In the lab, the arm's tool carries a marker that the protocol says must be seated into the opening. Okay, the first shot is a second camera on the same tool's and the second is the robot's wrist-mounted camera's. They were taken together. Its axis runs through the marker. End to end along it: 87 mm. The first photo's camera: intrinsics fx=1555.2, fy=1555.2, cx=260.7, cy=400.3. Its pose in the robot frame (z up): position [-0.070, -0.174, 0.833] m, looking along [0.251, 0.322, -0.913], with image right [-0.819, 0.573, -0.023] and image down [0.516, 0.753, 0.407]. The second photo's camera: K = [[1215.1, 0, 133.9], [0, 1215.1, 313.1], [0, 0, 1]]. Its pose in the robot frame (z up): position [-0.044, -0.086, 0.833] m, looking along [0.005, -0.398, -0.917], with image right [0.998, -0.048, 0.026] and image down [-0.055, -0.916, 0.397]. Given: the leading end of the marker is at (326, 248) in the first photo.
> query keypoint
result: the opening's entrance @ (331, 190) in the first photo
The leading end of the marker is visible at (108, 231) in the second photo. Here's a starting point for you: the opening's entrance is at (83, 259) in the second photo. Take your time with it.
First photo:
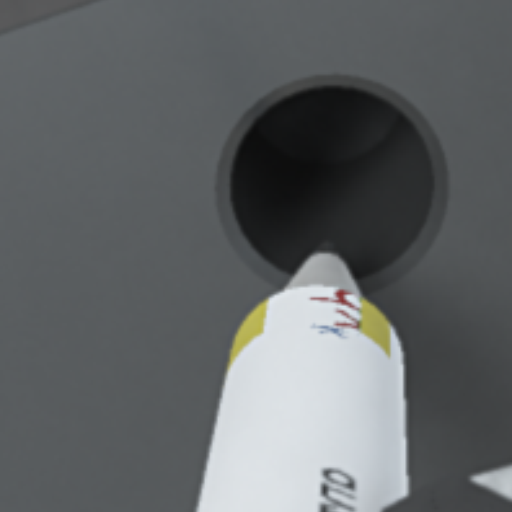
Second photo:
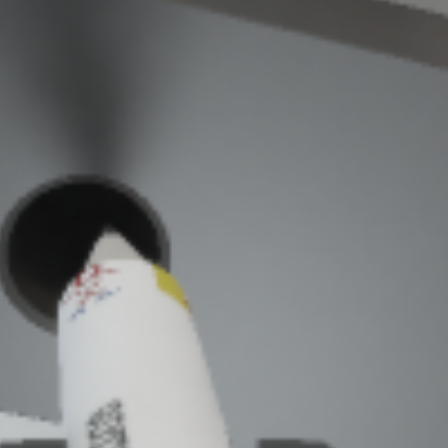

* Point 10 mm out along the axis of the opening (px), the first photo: (334, 224)
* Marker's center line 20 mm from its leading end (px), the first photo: (319, 333)
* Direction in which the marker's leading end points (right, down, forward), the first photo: [0.07, -0.43, 0.90]
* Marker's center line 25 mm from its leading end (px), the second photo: (122, 314)
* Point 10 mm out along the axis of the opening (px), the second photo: (82, 290)
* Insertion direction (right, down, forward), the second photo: [-0.03, -0.40, 0.92]
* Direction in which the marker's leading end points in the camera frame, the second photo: [-0.08, -0.40, 0.91]
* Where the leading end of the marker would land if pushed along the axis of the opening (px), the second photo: (108, 227)
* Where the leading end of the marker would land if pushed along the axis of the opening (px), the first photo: (326, 243)
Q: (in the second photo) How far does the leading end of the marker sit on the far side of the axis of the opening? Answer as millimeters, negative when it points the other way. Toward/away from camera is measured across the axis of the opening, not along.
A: -4.1
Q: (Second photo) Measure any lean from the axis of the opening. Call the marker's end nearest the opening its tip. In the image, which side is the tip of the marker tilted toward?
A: Left
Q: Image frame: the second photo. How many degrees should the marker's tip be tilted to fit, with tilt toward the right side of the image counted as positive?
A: 3.0°
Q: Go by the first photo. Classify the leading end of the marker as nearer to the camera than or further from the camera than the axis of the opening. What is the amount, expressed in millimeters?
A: 5.0 mm further
